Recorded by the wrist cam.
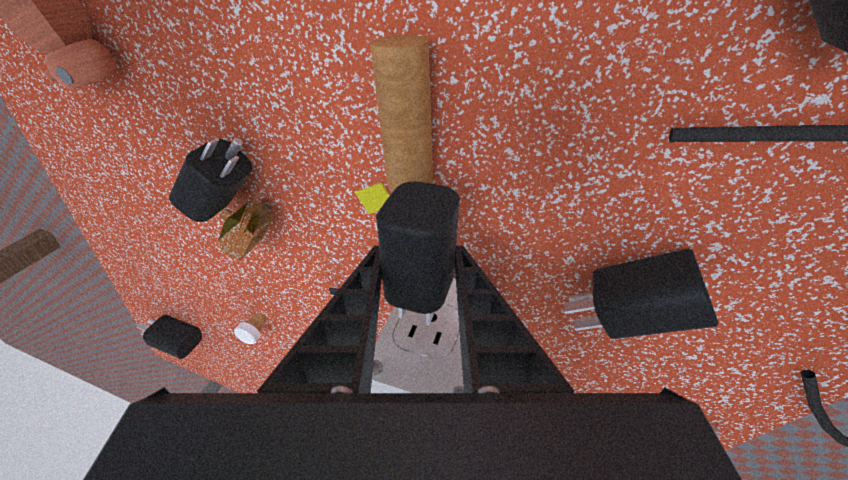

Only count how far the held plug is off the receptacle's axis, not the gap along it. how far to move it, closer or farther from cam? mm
farther, 2 mm
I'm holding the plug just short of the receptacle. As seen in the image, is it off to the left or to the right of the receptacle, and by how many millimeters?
To the left, 4 mm
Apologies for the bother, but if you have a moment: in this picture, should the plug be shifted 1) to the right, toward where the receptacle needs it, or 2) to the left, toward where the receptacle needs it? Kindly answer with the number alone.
1
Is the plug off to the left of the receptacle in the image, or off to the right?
It's off to the left.
